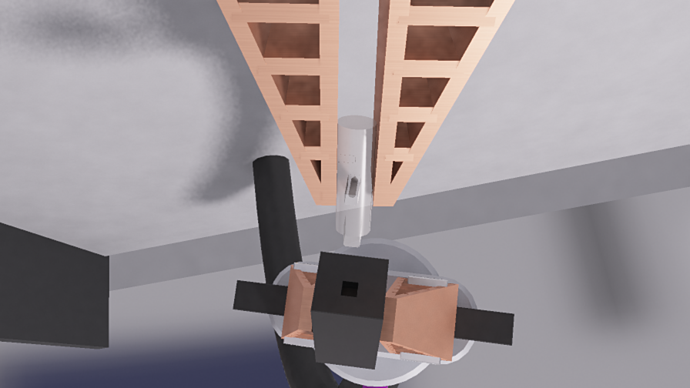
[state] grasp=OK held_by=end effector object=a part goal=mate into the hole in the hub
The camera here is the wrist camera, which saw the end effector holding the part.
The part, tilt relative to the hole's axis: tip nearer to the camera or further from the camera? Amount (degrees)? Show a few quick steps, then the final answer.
If it were straight, the part would be seen about 29° from end-on
It's seen about 47° from end-on
Its back end leans 47 - 29 = 18° further from the camera, so its tip points nearer to the camera
Final answer: nearer, 18 degrees

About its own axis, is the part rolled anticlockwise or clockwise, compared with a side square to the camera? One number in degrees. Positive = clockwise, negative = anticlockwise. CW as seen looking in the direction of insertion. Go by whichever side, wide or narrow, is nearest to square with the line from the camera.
+5
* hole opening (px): (349, 288)
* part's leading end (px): (352, 242)
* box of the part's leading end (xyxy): [345, 237, 359, 247]
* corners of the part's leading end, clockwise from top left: (346, 237), (359, 238), (357, 247), (345, 246)
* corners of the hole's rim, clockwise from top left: (342, 280), (358, 282), (356, 297), (340, 295)

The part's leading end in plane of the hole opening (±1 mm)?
no
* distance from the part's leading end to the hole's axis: 0.2 mm
